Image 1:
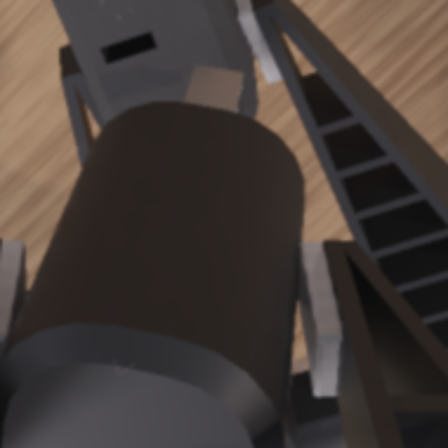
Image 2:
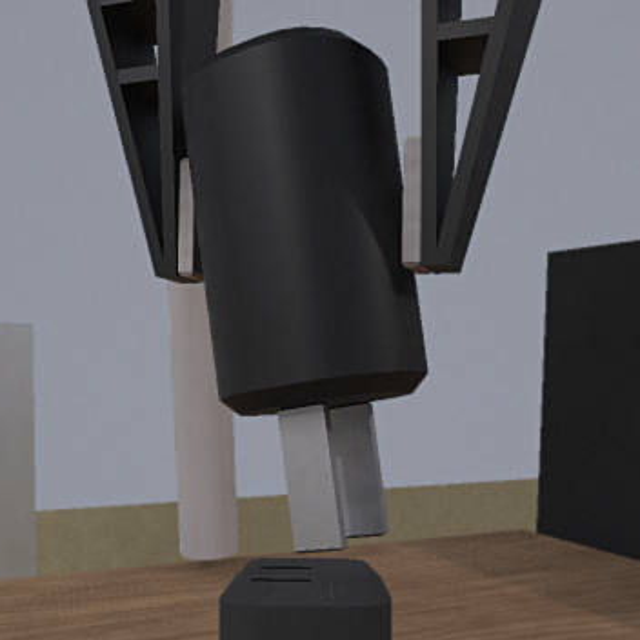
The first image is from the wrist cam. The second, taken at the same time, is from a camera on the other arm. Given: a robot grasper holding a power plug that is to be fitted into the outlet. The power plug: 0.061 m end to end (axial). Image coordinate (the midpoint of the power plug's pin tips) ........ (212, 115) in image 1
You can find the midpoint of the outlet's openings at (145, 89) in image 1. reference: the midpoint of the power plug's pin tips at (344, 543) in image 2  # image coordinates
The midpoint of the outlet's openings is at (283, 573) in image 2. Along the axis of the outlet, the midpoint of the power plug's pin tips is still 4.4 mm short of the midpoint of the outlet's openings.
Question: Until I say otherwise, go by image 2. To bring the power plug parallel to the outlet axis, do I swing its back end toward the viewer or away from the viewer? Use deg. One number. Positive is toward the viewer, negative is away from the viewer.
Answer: 0

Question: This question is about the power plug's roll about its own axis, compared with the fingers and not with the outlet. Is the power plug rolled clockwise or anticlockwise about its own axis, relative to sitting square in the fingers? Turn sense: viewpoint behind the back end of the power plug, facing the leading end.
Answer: clockwise

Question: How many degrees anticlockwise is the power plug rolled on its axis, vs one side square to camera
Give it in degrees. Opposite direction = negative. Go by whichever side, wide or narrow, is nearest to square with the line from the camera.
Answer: -27

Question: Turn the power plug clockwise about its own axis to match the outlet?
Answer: no

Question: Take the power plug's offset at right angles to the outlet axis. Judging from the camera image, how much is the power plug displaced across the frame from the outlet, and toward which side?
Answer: 7.8 mm toward the right

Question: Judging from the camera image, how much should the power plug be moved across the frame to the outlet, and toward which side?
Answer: 7.8 mm toward the left

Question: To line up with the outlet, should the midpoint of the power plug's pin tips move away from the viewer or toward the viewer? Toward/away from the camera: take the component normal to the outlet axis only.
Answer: away

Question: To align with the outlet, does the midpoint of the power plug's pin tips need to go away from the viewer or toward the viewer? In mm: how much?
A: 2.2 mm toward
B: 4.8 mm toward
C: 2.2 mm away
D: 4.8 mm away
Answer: D

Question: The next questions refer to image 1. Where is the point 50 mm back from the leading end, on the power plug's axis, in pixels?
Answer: (148, 376)

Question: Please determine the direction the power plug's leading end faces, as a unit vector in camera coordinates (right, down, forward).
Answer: [0.19, -0.37, 0.91]

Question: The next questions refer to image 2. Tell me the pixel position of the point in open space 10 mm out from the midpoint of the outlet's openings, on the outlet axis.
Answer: (284, 497)

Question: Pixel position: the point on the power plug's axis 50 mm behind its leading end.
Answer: (293, 153)

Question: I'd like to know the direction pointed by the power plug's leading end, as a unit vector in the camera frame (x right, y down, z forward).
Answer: [0.13, 0.99, -0.03]

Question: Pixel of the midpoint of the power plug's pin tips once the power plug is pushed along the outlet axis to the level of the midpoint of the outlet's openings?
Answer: (344, 578)

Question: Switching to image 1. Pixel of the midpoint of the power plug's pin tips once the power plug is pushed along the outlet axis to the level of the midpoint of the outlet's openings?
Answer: (212, 101)
